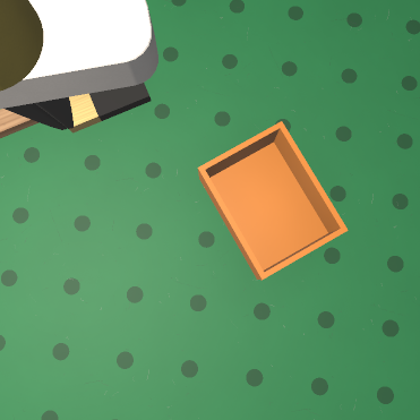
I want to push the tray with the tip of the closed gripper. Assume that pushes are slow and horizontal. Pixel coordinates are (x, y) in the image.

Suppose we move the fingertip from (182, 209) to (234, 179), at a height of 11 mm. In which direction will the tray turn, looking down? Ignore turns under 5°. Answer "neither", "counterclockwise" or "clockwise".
clockwise

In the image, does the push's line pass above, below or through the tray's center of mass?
Above it

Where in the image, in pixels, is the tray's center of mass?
(268, 203)

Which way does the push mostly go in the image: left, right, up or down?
right
